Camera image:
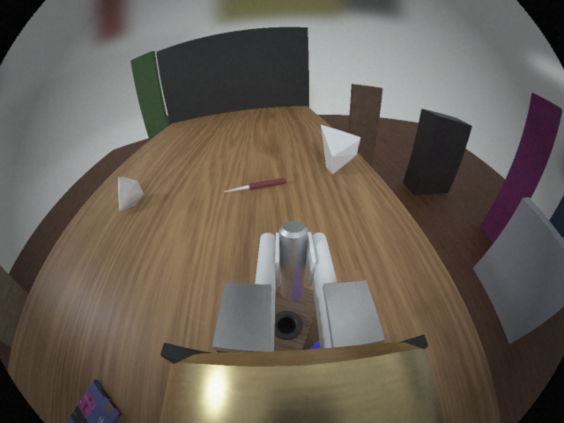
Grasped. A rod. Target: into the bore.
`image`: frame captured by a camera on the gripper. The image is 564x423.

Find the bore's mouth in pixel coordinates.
x=286, y=324
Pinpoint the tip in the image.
x=291, y=293
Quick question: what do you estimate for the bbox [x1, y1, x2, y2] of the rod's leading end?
[283, 287, 300, 299]
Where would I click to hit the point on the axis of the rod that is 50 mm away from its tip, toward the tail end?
x=293, y=229
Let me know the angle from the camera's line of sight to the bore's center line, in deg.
21.6 degrees
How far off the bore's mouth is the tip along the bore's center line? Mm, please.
39.6 mm
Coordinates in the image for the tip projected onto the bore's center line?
x=287, y=302
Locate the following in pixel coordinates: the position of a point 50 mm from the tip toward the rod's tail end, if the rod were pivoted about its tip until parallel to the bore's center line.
x=294, y=238
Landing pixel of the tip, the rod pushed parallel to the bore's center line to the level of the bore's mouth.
x=290, y=317
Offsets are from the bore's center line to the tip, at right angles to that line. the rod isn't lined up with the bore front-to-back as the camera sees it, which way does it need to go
forward, toward the camera
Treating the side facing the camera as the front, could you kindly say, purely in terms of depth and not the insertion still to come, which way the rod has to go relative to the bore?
Toward the front
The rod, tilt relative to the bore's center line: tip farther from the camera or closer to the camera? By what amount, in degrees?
Closer, 8.0 degrees
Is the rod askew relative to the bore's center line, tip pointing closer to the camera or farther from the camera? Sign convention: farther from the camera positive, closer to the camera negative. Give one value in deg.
-8.0
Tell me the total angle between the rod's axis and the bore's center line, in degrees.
8.0 degrees
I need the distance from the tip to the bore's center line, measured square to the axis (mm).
7.4 mm
